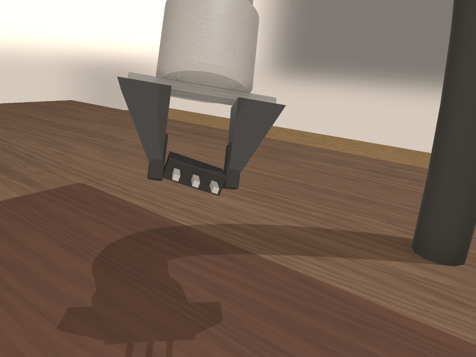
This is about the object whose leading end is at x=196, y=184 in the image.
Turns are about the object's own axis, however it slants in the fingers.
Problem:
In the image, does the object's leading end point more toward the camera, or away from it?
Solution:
Toward
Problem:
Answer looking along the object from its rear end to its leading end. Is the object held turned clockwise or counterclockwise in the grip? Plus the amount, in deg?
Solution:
Counterclockwise, 12°
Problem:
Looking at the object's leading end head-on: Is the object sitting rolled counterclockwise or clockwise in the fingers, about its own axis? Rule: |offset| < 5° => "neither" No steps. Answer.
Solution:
Clockwise
